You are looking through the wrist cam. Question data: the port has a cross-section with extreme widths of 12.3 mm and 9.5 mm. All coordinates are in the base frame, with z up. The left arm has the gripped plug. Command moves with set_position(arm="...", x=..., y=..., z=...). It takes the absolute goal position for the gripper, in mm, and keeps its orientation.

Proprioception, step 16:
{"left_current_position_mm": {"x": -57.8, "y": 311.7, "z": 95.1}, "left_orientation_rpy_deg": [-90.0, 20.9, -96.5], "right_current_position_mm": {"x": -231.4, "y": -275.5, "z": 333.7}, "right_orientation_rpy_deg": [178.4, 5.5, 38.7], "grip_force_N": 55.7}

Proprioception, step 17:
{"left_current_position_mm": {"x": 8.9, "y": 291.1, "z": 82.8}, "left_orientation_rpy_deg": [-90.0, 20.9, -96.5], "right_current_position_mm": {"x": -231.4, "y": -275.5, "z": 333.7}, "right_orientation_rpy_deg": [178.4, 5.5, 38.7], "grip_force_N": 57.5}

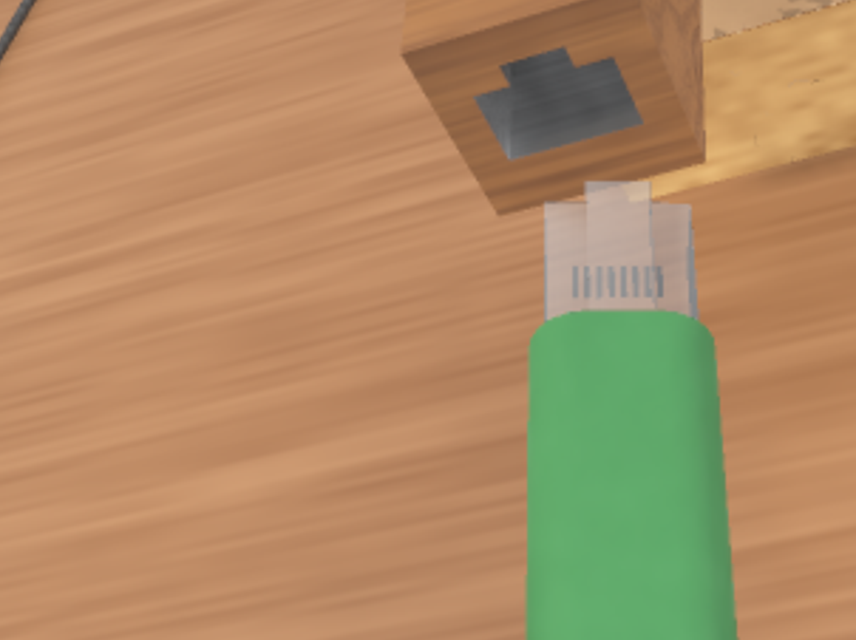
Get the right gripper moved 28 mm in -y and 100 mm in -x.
set_position(arm="right", x=-331.4, y=-303.5, z=333.7)
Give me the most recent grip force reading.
57.5 N
